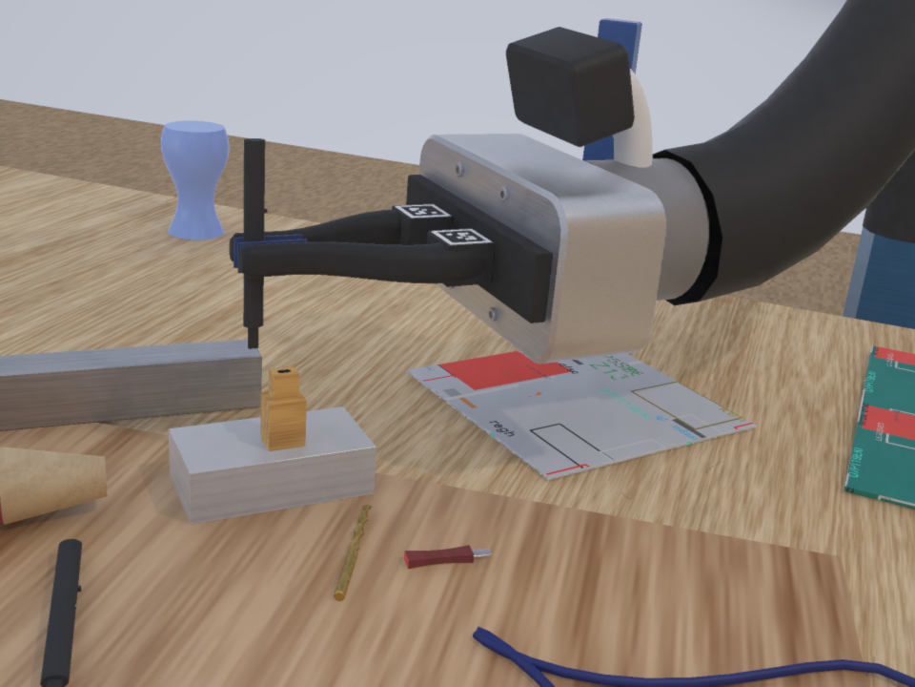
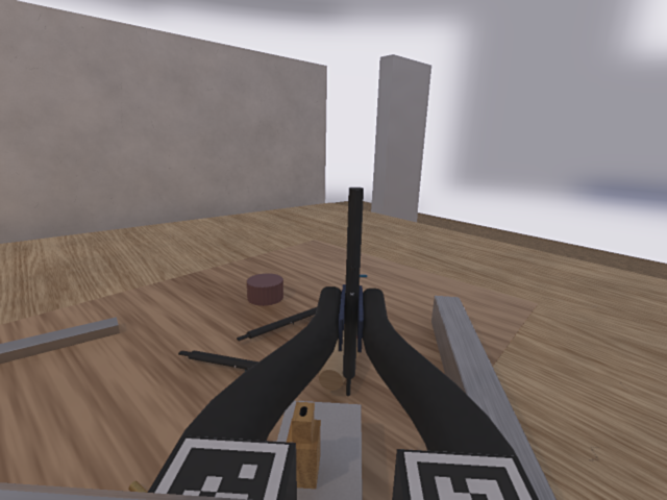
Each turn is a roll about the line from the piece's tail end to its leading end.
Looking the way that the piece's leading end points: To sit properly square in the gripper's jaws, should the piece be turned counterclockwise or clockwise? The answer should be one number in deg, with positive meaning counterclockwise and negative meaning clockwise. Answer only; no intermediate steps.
0
